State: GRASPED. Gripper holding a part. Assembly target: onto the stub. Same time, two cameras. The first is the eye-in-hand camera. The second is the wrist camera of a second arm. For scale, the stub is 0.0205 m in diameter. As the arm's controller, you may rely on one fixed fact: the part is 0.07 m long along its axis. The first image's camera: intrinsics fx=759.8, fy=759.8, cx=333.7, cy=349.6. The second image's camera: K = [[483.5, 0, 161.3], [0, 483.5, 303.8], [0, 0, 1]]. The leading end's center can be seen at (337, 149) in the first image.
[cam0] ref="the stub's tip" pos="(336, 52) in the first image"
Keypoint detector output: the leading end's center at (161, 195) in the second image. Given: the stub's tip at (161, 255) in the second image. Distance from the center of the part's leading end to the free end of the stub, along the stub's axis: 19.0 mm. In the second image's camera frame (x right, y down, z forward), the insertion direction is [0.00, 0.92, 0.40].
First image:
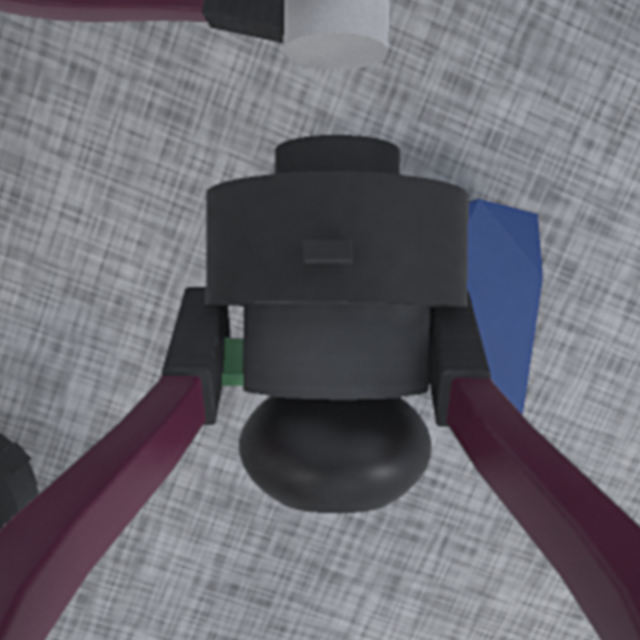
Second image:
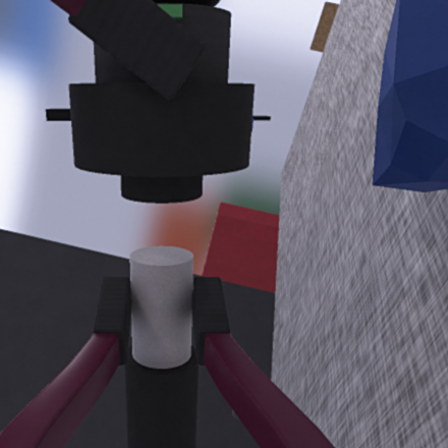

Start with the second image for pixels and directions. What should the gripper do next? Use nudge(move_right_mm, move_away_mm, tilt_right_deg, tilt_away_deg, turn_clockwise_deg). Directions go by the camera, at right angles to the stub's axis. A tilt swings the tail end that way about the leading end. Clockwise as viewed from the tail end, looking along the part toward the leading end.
nudge(0.0, -0.4, 0, 0, 0)
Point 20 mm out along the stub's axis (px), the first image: (335, 154)
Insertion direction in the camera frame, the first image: [0.01, -1.00, -0.03]
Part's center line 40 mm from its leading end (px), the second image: (161, 47)
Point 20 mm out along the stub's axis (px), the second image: (161, 192)
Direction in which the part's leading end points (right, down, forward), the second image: [0.00, 0.92, 0.40]
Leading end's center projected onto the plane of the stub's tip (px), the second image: (161, 254)
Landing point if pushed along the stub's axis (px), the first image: (338, 52)
